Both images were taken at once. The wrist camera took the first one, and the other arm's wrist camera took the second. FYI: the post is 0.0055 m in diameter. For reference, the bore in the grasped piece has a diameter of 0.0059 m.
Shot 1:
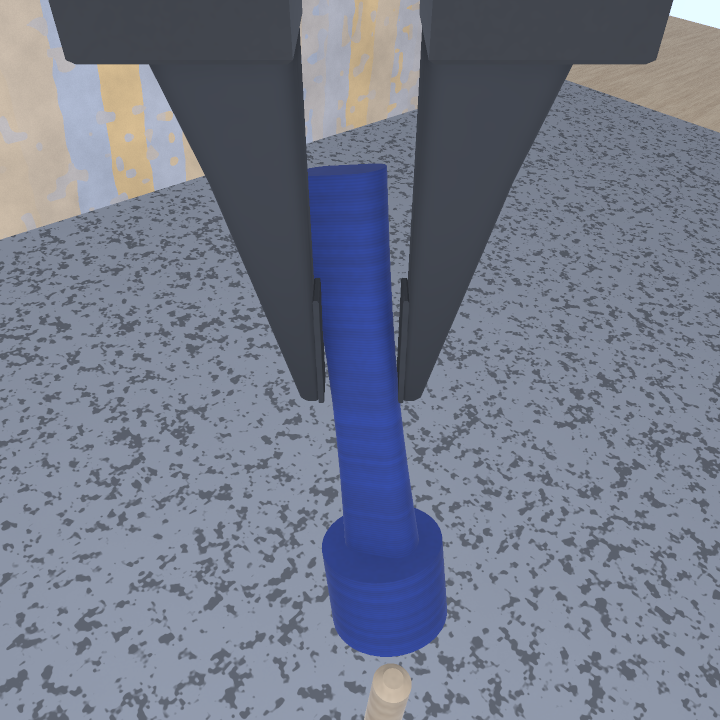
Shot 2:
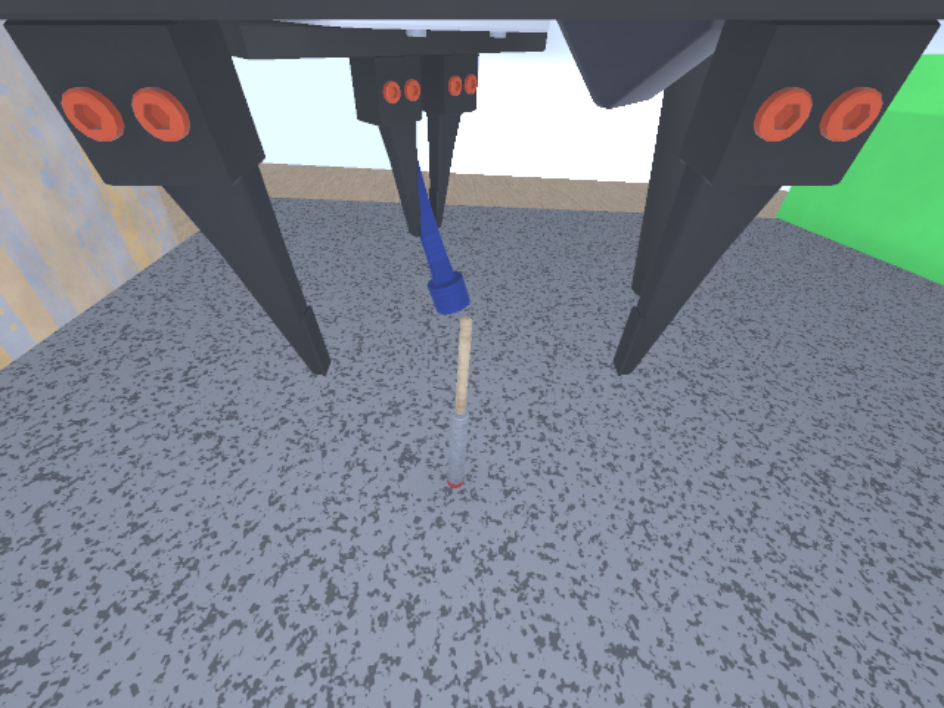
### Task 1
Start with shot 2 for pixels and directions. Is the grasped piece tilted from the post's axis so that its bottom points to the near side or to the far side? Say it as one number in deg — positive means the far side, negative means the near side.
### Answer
-2
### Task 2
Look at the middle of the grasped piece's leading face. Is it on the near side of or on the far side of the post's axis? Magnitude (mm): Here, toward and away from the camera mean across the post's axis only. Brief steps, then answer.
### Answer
Shot 2: bottom at [453, 305], post at [466, 318]
Shot 1: bottom at [389, 612], post at [393, 678]
Let g be the gap along the axis, d the offset away from shot 2's camera, and s the offset to the right in shot 2
s ≈ -6.4 mm
In shot 2 it looks 5.3 mm out along the axis: 0.86 g + 0.51 d + 0.01 s = 5.3
In shot 1 it looks -2.9 mm across the axis (right is positive): 0.55 d + 0.84 s = -2.9
Solving: g = 3.6 mm, d = 4.5 mm
Answer: 4.5 mm to the far side
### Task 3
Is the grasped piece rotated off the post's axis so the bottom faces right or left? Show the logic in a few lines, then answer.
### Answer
Bottom at [453, 305]
30 mm back along its center line: [432, 243]
If it were straight, that would be at [456, 241]
The difference has a component of 24.0 px left
At about 2.42 px/mm, that's 24.0 / 2.42 = 9.9 mm
Its upper end leans asin(9.9 / 30) = 19° that way, so its bottom points right
Answer: right
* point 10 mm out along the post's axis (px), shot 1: [402, 643]
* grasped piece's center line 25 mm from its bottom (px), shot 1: [373, 465]
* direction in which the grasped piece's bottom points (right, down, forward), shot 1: [0.10, 0.90, 0.41]
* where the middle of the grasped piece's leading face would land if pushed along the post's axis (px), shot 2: [453, 312]
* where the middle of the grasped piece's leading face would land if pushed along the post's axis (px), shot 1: [387, 624]
